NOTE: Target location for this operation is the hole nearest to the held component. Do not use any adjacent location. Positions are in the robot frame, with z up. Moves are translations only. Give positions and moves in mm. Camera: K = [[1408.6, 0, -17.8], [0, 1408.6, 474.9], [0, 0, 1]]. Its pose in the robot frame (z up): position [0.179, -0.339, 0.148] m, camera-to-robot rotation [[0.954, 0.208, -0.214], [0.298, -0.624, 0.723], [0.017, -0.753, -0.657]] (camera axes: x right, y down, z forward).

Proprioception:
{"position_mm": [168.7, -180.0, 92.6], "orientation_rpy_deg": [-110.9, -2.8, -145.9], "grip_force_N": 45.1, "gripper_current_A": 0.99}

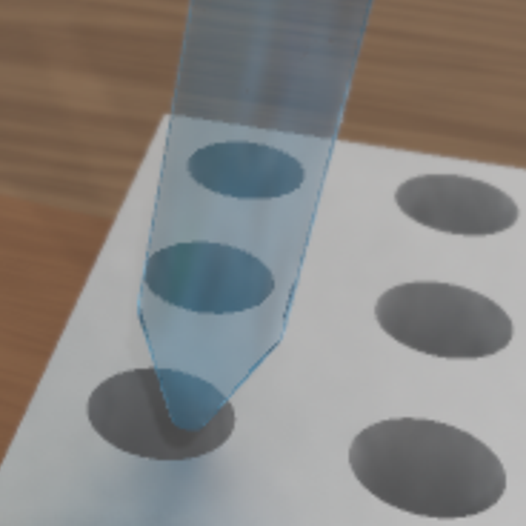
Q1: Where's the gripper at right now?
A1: [168.7, -180.0, 92.6]

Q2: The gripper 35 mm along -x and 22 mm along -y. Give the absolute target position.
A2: [133.7, -202.0, 92.6]

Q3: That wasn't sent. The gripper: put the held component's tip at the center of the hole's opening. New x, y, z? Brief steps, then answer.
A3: Now at [168.7, -180.0, 92.6]
Move by [-4.2, 0.9, -0.5]
x: 168.7 - 4.2 = 164.5
y: -180.0 + 0.9 = -179.1
z: 92.6 - 0.5 = 92.1
Answer: [164.5, -179.1, 92.1]
